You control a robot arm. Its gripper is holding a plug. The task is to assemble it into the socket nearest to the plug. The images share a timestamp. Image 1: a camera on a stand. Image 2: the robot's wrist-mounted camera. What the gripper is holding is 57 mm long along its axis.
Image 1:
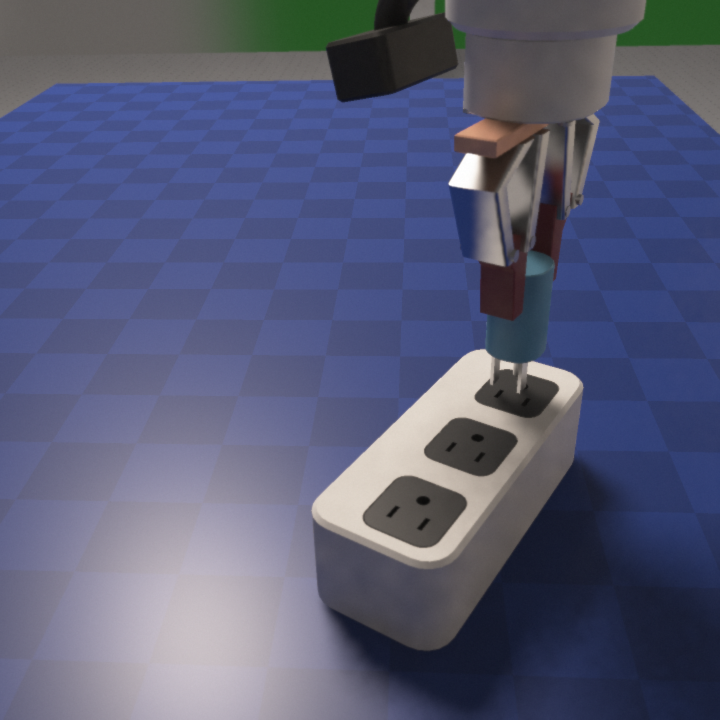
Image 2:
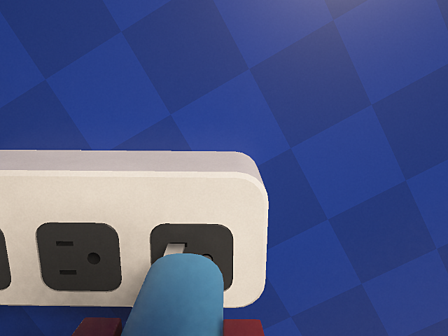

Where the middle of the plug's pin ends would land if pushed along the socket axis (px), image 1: [511, 390]
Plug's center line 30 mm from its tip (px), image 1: [517, 321]
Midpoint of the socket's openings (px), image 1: [517, 392]
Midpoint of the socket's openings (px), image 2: [191, 259]
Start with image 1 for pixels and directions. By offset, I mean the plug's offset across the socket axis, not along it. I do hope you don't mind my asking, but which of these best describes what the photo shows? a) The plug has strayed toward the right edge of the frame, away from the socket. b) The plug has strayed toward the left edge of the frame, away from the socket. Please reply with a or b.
b
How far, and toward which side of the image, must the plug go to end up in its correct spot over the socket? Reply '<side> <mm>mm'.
right 2mm
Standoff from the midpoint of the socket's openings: 5 mm
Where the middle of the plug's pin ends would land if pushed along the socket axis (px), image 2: [191, 253]
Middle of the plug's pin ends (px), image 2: [190, 260]
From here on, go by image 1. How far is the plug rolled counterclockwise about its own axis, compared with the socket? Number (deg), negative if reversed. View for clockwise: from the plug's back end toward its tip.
0
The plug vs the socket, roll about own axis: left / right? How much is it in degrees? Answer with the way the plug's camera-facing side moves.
0°
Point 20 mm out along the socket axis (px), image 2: [185, 289]
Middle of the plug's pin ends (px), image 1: [512, 380]
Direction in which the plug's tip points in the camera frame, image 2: [0.01, -0.24, 0.97]
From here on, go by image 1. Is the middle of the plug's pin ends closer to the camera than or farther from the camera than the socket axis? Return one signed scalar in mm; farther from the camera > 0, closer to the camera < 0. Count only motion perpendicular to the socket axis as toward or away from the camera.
+1
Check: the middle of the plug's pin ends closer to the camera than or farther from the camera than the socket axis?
Farther
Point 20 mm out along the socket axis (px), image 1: [520, 353]
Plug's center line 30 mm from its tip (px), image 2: [179, 311]
